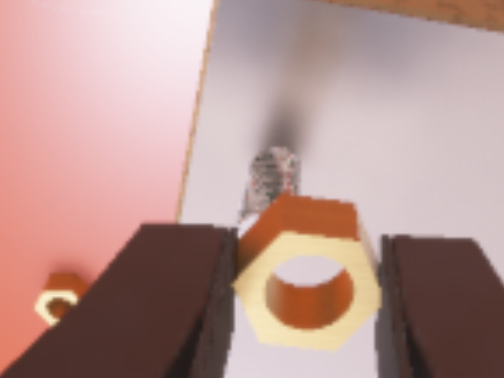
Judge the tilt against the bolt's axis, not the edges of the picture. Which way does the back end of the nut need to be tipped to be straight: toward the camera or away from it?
The back end needs to be tipped toward the camera.
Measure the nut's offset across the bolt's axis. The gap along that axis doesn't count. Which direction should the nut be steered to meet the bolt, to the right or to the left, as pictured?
It should be steered to the left.
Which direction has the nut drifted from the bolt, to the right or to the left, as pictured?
It has drifted to the right.
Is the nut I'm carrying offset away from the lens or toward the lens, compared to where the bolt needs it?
It's offset toward the lens.
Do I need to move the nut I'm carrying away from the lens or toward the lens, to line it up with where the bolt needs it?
I need to move it away from the lens.
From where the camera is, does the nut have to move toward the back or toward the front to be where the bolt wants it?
back
